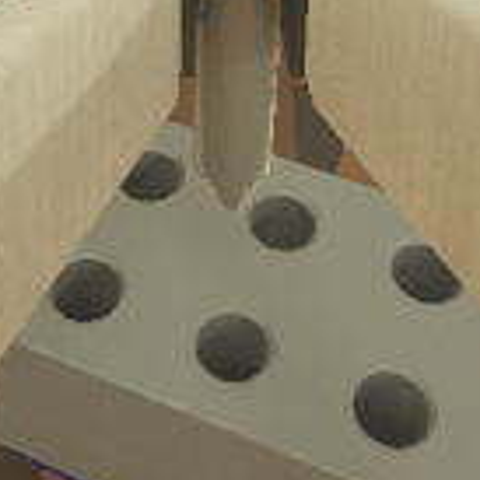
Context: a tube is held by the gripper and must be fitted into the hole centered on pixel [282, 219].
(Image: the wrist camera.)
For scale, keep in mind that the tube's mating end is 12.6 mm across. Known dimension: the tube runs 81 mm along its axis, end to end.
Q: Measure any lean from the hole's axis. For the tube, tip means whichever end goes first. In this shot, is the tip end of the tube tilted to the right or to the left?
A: It's tilted to the right.
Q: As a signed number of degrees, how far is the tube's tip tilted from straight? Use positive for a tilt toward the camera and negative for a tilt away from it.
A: +3°
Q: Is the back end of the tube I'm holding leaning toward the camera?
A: No.
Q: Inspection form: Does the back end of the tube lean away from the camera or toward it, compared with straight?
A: The back end leans 3° away from the camera.
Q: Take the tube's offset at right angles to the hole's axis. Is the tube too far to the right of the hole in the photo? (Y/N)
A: N
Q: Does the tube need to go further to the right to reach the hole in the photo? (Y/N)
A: Y
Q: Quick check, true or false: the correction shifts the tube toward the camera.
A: False
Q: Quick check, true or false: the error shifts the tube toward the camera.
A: True
